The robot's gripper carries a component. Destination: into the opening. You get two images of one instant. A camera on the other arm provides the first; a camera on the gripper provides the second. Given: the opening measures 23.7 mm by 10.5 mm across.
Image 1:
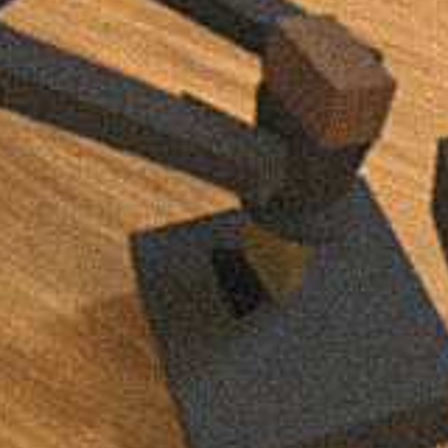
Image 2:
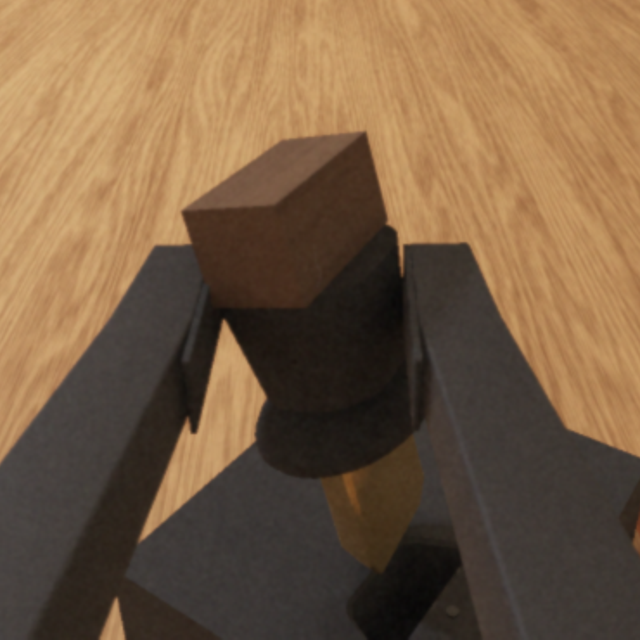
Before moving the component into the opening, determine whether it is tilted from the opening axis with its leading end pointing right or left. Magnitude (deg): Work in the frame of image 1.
Left, 14°

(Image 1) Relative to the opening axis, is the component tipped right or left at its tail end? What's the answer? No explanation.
Right

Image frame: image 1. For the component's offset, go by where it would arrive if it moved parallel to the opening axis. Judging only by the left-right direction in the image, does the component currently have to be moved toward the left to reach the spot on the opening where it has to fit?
Yes

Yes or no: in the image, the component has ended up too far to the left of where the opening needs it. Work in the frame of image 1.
No

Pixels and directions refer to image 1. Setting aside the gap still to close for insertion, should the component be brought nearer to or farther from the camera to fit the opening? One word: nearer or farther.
farther

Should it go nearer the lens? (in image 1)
No

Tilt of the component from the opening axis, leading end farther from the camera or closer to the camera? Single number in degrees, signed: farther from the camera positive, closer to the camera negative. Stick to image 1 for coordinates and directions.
-6

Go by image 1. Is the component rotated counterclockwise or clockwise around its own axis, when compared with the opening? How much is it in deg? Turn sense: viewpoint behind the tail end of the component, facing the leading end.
Counterclockwise, 9°
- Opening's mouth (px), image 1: (239, 276)
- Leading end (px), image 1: (270, 274)
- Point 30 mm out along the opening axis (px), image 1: (232, 191)
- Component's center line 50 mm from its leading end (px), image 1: (318, 106)
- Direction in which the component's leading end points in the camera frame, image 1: [-0.19, 0.80, 0.57]
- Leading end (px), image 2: (385, 534)
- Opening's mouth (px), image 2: (403, 586)
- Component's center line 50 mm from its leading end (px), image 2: (306, 262)
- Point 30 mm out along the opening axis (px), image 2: (408, 440)
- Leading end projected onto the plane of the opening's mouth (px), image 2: (385, 548)
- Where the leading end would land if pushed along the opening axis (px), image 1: (270, 283)

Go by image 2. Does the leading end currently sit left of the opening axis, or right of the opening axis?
Left

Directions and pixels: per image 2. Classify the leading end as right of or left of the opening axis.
Left

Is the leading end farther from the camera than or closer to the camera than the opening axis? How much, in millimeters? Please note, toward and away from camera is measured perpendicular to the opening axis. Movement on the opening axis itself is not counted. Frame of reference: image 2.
Farther, 7.4 mm
